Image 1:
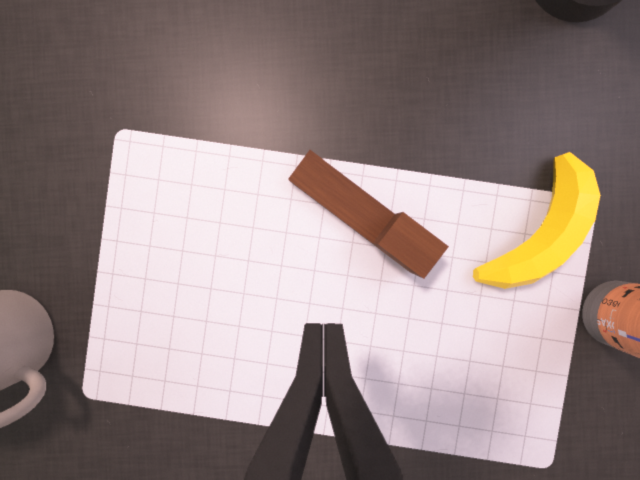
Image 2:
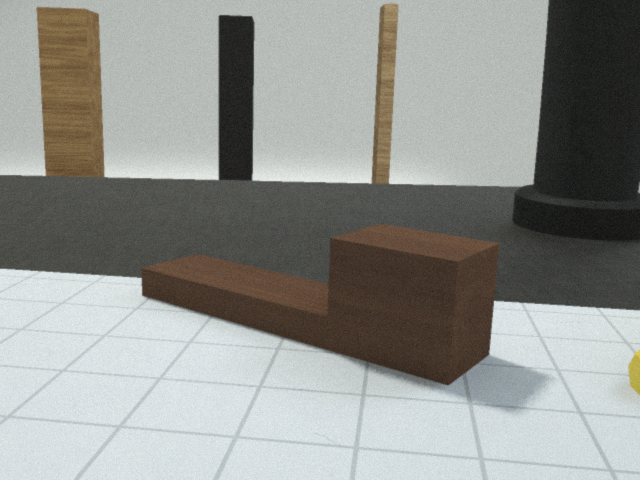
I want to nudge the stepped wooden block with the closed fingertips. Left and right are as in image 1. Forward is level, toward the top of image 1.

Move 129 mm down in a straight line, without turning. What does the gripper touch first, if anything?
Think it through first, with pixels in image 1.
Path of the gripper's tip: (323, 338) to (323, 289)
Height above the table: 123 mm to -7 mm
After 119 mm, a finger hits the table at (321, 300).
Answer: The table
